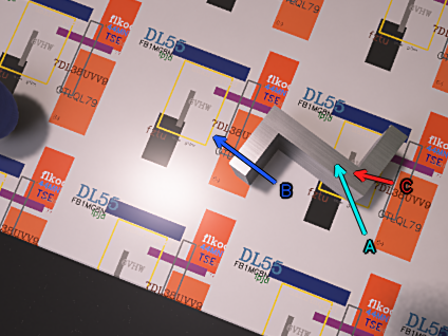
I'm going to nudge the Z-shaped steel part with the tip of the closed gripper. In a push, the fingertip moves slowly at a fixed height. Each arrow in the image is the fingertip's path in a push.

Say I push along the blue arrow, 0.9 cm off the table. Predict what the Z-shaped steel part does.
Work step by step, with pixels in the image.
The push goes from (274, 182) to (215, 137).
In the image, it goes mostly left.
The center of mass is at (315, 157).
The push's line passes below the center of mass.
Pushing left, below the center of mass, turns it clockwise.
Answer: It slides, and turns clockwise by about 30° (seen from above).
